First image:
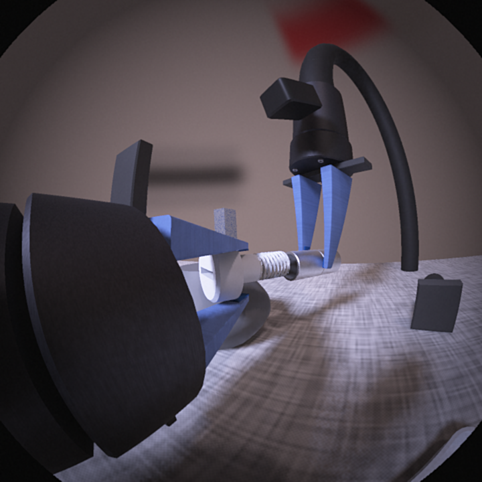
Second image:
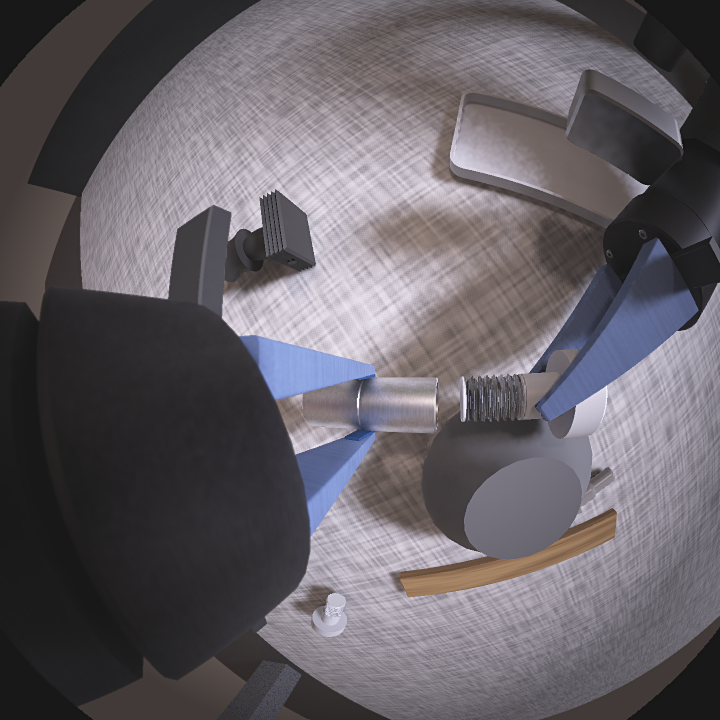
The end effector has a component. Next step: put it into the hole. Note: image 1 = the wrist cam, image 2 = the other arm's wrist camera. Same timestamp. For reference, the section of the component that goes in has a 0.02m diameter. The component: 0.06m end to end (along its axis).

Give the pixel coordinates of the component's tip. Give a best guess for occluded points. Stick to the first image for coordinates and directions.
[282, 263]
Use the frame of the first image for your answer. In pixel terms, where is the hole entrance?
[289, 266]
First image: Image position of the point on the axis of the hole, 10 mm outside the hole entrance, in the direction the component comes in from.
[279, 267]
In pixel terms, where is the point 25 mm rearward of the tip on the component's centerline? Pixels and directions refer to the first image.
[254, 267]
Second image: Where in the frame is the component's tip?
[461, 399]
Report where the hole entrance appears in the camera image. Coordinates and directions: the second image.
[437, 405]
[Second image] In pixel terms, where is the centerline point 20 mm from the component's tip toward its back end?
[506, 397]
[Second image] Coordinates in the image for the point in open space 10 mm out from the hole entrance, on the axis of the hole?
[459, 405]
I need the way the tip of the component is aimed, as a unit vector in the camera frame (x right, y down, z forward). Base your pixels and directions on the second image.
[-0.95, 0.04, 0.30]
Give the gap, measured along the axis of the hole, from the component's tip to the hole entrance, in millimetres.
10.4
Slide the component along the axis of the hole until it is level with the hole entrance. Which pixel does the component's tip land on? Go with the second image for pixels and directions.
[436, 399]
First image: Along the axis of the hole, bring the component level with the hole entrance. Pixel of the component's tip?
[292, 262]
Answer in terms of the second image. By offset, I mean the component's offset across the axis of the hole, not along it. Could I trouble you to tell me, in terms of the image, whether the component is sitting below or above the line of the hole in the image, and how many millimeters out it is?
Above, 2.7 mm
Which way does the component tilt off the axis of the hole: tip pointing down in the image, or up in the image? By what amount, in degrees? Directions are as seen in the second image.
2 degrees down
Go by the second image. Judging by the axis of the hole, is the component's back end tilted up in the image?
Yes
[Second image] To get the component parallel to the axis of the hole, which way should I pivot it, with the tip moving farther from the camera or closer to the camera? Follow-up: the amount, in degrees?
1 degree farther
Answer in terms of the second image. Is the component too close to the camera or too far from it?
Too close
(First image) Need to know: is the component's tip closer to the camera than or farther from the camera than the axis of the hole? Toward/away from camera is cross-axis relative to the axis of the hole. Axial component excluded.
Closer
